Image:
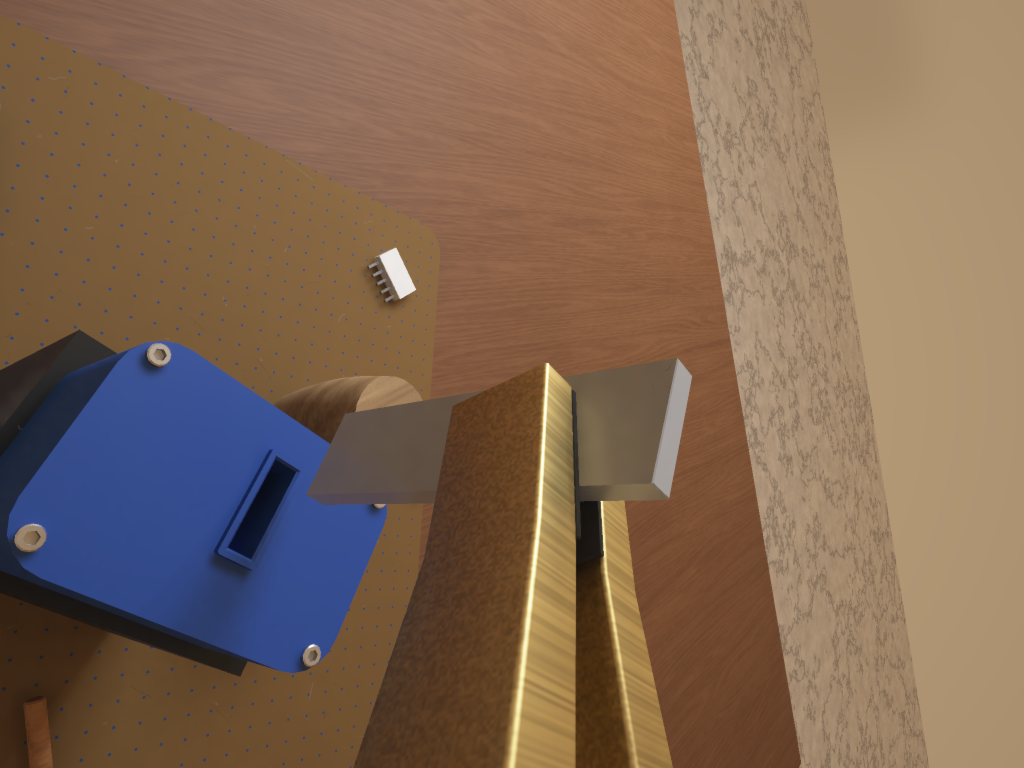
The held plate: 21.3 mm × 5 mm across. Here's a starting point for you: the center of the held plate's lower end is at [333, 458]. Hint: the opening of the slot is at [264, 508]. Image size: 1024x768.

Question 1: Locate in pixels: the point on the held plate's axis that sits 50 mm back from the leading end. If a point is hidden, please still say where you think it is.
[489, 443]

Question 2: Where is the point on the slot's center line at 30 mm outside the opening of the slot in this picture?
[340, 508]

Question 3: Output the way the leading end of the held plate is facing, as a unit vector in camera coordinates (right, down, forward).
[-0.75, 0.12, 0.65]

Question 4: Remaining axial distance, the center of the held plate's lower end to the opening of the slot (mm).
14.8 mm

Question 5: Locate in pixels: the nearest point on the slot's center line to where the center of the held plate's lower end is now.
[299, 508]

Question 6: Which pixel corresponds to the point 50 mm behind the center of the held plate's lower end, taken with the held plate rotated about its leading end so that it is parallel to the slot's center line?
[492, 445]

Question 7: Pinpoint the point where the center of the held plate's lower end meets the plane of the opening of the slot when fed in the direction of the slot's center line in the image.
[299, 461]

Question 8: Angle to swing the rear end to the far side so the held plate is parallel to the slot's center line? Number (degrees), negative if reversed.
0.8

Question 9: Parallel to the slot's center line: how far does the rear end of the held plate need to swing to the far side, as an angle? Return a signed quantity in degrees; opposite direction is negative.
0.8

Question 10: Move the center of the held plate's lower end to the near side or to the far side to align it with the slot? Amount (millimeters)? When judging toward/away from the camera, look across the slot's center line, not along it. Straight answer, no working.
near side, 8.9 mm

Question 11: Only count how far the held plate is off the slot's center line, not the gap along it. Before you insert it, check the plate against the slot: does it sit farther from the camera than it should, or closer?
Farther

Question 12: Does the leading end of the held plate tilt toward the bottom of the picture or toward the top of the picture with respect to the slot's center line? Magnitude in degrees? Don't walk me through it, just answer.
down, 0.5°

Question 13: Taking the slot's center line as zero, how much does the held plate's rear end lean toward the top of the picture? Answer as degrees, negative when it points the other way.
0.5

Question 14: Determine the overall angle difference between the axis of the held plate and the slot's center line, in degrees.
0.9°
